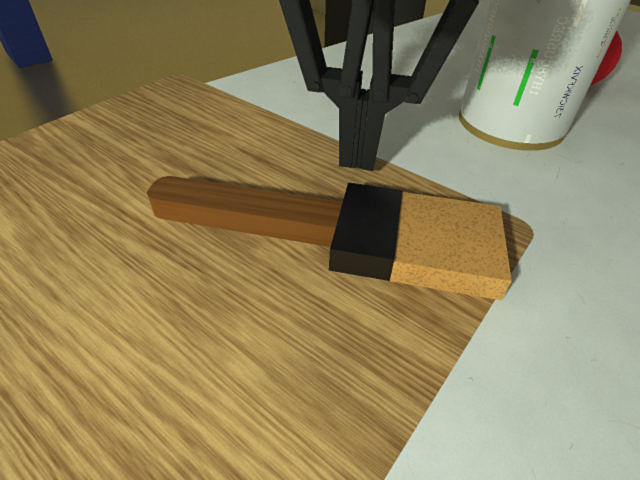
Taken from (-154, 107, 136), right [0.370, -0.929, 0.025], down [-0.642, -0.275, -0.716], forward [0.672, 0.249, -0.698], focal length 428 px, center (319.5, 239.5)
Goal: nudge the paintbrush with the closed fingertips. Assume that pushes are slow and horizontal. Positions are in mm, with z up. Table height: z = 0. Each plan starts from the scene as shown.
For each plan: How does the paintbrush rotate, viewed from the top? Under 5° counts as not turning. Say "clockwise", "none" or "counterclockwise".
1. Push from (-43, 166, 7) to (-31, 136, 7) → counterclockwise
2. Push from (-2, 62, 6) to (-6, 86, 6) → none
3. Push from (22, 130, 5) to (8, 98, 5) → clockwise
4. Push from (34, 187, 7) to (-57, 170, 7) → counterclockwise
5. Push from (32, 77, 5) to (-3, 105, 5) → clockwise
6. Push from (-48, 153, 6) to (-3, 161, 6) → clockwise
